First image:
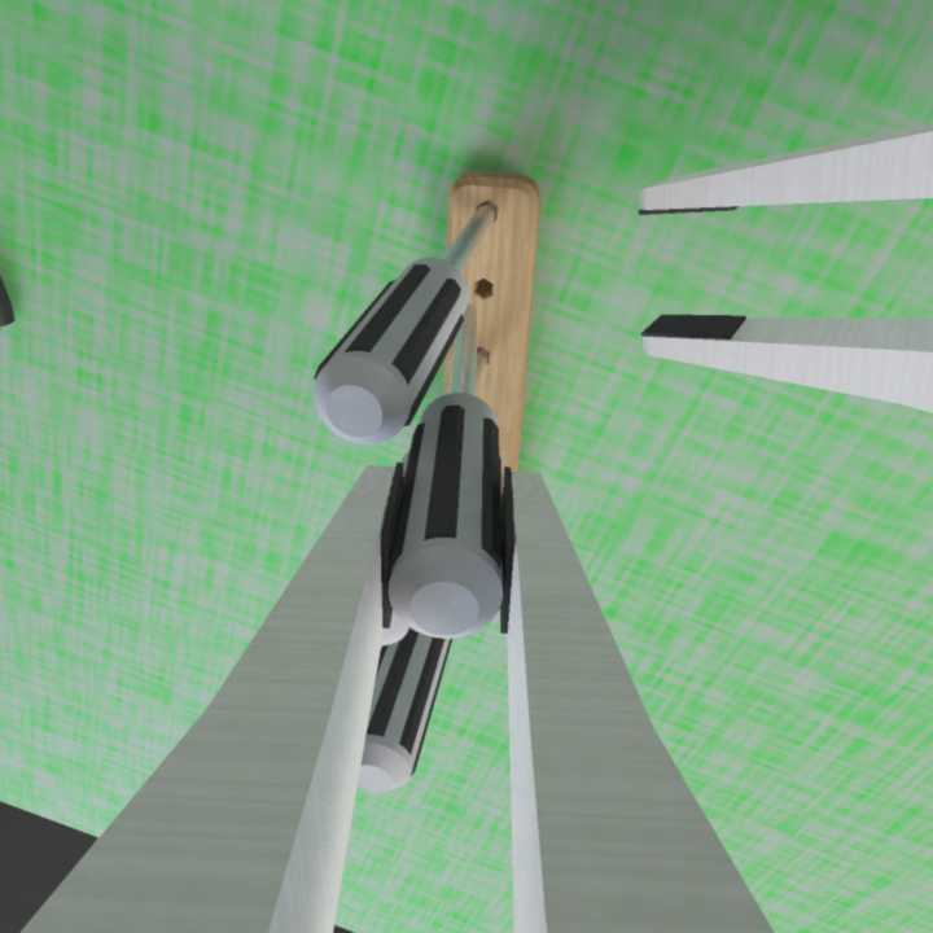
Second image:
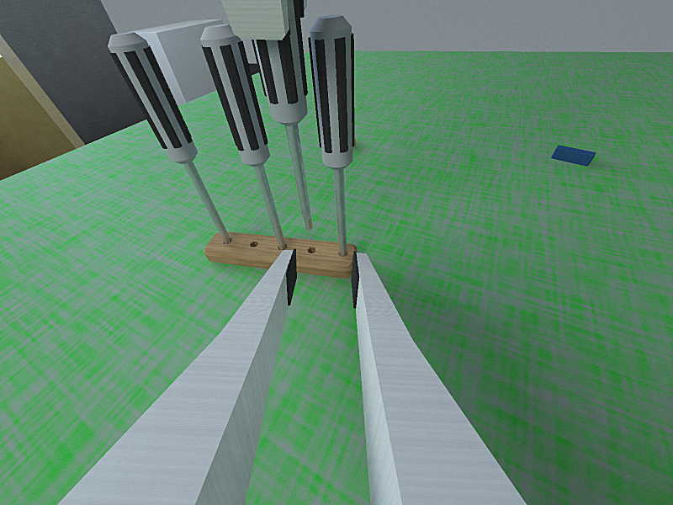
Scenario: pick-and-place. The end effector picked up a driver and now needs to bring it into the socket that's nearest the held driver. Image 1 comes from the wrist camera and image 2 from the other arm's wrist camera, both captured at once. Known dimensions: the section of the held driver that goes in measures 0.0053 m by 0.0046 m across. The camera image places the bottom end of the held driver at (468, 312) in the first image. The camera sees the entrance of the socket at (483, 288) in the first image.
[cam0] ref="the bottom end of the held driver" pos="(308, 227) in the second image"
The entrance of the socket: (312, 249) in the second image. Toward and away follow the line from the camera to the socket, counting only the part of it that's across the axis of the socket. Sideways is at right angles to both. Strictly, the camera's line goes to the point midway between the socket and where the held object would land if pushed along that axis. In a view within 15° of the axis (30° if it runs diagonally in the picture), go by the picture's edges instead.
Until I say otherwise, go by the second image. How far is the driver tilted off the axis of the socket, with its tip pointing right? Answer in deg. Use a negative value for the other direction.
0
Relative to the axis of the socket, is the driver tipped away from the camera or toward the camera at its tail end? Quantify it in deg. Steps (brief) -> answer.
If it were straight, the driver would be seen about 49° from end-on
It's seen about 39° from end-on
Its tail end leans 49 - 39 = 10° toward the camera, so its tip points away from the camera
Answer: toward, 10 deg
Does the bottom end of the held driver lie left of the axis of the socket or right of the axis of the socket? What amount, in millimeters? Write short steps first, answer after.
Tip at (308, 227), socket at (312, 249)
Gap along the axis ≈ 19.6 mm
Pushed straight in, it lands at (312, 249)
Its miss has a component of 0.5 px right
Scale that way ≈ 1.47 px/mm
Offset = 0.5 / 1.47 = 0.3 mm
Answer: right, 0.3 mm
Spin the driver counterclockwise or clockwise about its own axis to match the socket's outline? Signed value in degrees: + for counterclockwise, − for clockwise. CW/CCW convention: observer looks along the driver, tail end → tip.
-1
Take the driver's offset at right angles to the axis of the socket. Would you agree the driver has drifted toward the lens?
No
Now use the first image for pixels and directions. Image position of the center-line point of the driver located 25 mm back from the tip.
(465, 343)
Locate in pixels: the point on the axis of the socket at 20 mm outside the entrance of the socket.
(470, 313)
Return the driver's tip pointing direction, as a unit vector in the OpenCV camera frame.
[0.03, -0.48, 0.88]
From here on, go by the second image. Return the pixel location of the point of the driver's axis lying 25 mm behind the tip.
(303, 198)
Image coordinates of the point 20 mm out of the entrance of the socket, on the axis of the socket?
(308, 227)
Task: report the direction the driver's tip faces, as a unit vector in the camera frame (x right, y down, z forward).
[0.04, 0.56, 0.83]
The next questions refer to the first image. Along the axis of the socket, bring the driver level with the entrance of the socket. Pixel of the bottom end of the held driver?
(480, 288)
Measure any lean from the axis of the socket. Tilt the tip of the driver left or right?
Right
